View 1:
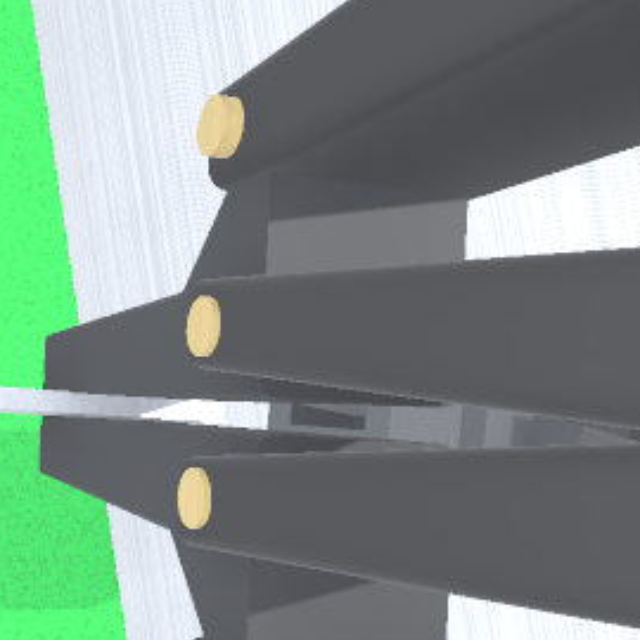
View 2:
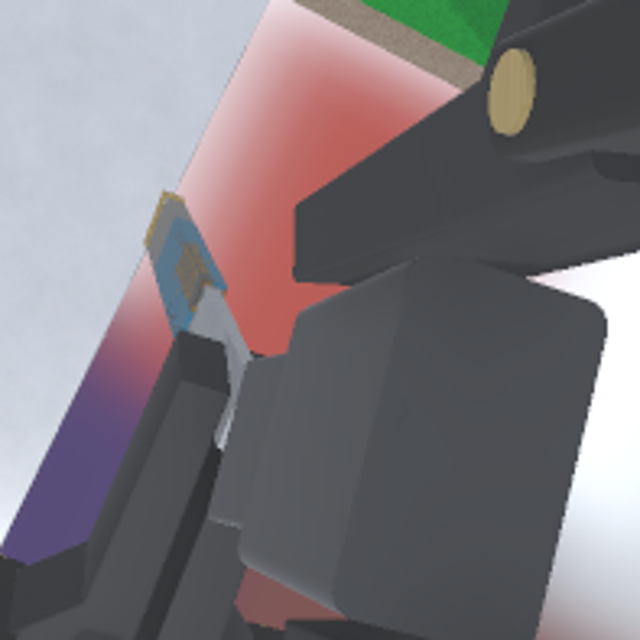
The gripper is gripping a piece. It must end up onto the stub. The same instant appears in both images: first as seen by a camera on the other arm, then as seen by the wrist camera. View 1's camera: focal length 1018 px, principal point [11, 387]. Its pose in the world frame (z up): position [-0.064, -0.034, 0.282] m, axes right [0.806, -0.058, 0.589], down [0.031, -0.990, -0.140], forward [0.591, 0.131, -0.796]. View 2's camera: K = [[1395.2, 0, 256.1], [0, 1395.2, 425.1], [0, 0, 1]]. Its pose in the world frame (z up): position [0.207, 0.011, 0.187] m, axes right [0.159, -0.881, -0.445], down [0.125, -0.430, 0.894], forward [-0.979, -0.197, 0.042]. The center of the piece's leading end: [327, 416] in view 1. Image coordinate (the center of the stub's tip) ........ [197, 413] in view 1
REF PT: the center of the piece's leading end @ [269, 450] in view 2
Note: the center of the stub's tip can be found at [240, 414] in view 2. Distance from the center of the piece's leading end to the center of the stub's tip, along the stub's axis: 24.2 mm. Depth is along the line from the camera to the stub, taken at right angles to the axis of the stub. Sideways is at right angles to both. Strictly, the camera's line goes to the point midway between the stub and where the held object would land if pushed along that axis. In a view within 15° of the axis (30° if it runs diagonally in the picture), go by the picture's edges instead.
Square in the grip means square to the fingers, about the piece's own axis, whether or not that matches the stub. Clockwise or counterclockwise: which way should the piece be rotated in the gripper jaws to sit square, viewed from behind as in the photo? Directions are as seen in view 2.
Counterclockwise
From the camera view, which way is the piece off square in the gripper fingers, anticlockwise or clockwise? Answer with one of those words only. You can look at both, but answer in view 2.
clockwise
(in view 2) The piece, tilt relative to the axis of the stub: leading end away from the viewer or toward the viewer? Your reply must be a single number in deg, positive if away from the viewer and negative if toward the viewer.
13
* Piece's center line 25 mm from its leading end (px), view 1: [403, 431]
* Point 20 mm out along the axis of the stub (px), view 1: [320, 421]
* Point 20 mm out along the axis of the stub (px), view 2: [261, 466]
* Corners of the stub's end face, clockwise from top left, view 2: [247, 375], [264, 381], [234, 453], [217, 448]
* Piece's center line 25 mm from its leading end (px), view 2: [347, 452]
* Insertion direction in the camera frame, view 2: [-0.13, -0.31, 0.94]
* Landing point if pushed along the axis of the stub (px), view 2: [243, 389]
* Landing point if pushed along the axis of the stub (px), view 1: [181, 406]
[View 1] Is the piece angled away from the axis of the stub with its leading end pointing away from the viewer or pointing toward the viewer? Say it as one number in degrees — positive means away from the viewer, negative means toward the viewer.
-20
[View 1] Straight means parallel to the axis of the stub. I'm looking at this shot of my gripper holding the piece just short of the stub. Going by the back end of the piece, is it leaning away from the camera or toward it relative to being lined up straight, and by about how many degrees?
Away from the camera, 20°
